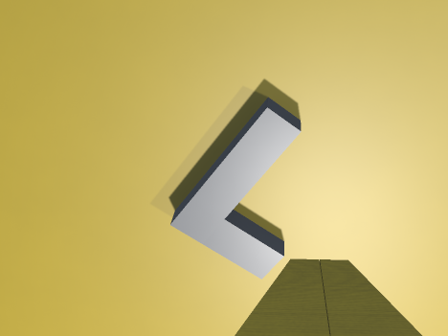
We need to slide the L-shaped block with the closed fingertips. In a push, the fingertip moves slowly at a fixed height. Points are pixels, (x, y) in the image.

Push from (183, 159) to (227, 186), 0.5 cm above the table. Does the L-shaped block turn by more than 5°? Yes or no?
No
